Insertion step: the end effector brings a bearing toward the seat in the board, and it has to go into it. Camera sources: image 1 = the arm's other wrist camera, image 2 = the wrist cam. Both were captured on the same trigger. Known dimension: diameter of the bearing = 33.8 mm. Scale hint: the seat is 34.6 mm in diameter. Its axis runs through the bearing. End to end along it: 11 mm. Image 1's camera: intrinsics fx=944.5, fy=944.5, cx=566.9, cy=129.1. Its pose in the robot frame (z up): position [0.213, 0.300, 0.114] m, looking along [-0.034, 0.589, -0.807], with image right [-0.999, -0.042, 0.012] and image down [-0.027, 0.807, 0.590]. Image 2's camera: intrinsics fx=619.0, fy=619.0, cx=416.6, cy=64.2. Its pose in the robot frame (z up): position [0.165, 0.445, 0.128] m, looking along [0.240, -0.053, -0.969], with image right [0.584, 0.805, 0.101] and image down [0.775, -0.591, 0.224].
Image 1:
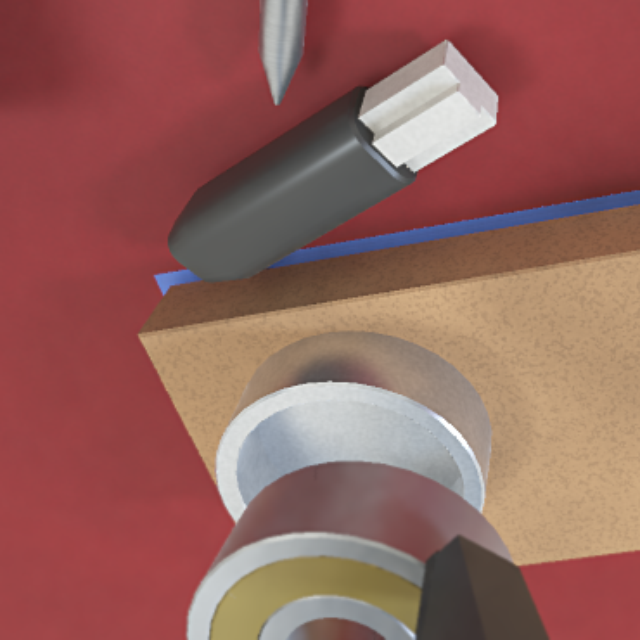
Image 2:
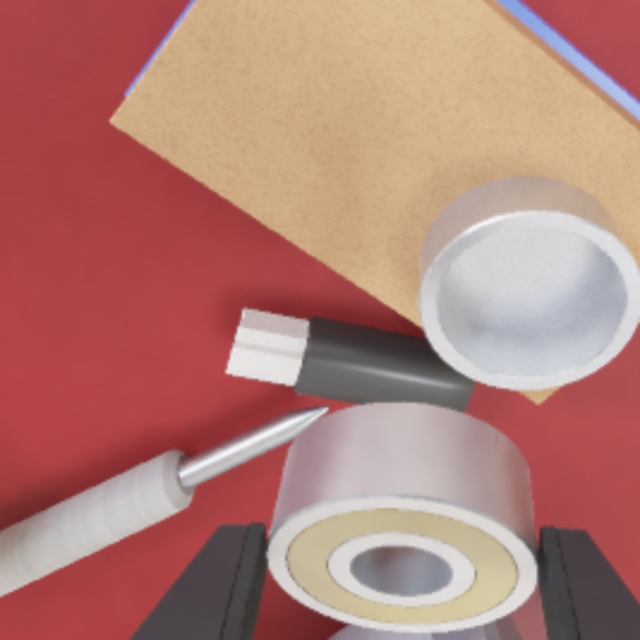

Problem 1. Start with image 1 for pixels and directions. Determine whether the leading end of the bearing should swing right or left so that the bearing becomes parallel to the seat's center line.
left
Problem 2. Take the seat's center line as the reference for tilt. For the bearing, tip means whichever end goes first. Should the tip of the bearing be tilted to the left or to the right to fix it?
The tip should be tilted to the left.
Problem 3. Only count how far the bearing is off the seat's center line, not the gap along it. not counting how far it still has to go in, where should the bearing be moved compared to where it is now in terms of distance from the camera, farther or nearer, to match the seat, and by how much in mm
farther, 21 mm
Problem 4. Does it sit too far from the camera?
No.
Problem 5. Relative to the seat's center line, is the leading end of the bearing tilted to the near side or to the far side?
far side
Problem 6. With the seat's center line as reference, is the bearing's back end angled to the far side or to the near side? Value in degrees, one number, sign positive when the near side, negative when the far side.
5
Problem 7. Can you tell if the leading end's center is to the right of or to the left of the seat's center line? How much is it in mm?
6 mm right
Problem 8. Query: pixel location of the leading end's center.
(373, 582)
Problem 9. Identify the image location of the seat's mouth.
(349, 488)
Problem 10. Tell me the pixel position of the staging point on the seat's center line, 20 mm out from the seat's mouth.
(314, 606)
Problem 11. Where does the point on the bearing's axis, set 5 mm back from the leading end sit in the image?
(360, 618)
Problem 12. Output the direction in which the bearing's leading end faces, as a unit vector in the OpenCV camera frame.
[0.10, -0.34, 0.94]
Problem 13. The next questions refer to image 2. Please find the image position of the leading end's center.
(407, 478)
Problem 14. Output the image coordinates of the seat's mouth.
(531, 307)
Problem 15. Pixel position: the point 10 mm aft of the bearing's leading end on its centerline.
(401, 563)
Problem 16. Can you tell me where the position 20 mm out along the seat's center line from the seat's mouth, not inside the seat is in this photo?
(552, 402)
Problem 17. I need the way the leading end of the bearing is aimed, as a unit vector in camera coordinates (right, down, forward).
[0.05, -0.47, 0.88]
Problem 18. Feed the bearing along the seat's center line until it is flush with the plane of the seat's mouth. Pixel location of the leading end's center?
(411, 315)
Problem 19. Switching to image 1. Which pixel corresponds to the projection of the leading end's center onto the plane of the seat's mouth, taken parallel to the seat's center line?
(418, 396)
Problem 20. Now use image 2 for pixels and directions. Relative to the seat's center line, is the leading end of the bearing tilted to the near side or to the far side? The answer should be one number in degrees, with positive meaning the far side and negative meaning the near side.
-7
